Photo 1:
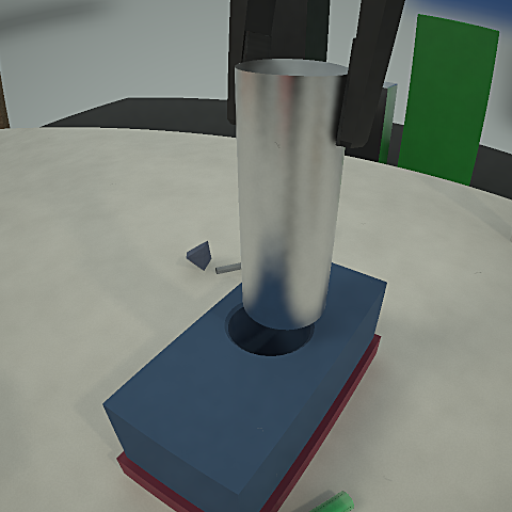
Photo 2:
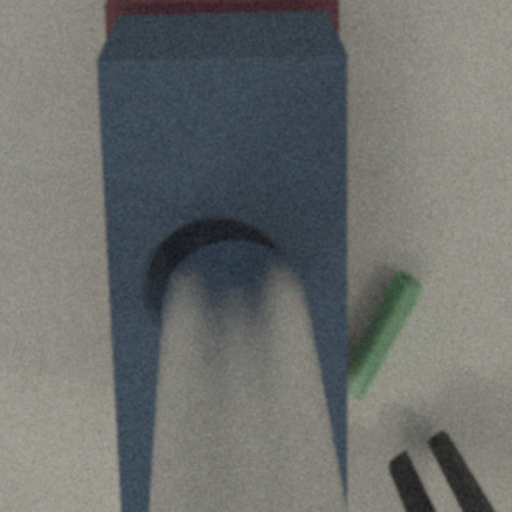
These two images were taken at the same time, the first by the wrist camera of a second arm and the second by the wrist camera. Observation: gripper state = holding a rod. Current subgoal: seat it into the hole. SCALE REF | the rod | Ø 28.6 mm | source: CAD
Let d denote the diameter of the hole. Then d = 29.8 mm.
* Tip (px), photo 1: (284, 300)
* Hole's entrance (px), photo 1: (269, 323)
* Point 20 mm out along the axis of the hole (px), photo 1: (271, 277)
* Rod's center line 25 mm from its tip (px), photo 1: (287, 238)
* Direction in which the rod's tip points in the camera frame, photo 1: [-0.01, 0.71, 0.70]
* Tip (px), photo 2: (234, 303)
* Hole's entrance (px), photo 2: (216, 286)
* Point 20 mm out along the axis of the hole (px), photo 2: (216, 352)
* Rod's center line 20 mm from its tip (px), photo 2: (239, 384)
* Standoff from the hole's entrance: 10 mm
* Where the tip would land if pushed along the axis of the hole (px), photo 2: (233, 271)
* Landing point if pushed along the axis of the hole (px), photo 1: (283, 322)

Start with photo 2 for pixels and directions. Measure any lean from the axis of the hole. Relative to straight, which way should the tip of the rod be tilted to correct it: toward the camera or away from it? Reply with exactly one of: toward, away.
away

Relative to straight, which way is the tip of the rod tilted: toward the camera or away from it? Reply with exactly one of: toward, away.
toward

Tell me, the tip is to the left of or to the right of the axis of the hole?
Right

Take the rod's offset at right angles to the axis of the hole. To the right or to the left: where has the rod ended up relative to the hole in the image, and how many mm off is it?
To the right, 4 mm

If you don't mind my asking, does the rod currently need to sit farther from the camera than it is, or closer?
farther

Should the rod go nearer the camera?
No

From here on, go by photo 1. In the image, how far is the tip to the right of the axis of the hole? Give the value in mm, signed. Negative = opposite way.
5

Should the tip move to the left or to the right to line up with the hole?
Left
